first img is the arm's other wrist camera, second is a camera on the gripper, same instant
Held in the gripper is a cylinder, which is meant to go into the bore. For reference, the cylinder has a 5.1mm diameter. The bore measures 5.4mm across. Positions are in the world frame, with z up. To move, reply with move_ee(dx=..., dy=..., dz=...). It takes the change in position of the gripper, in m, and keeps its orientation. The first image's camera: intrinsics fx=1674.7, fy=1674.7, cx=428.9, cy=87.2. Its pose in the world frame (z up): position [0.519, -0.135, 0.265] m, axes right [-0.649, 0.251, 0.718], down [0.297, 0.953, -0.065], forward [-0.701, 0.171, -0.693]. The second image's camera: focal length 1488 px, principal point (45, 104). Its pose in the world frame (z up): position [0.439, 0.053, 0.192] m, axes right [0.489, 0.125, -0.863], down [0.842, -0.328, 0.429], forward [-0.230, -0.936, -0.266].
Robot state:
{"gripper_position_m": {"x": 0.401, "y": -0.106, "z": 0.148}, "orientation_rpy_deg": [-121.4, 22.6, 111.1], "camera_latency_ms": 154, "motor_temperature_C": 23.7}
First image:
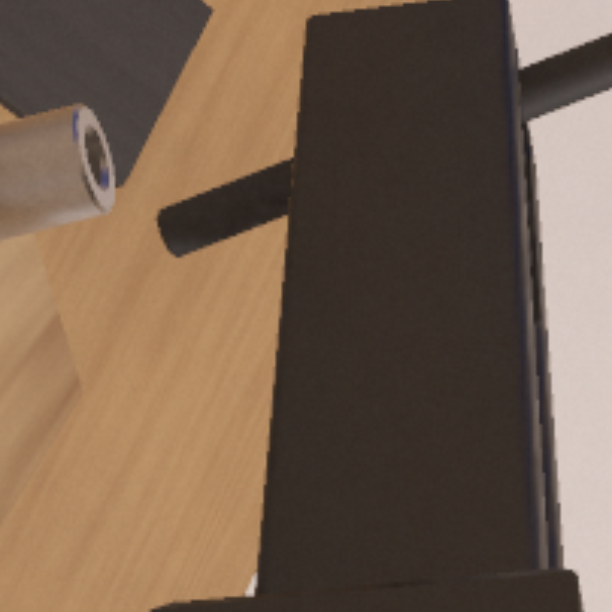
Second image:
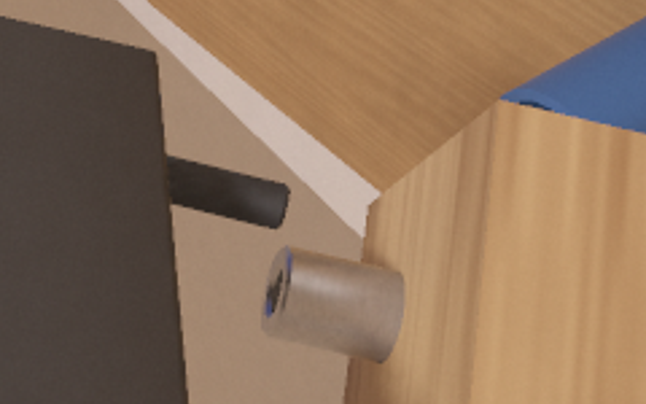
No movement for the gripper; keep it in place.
move_ee(dx=0.000, dy=0.000, dz=0.000)

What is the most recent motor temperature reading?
23.7 C
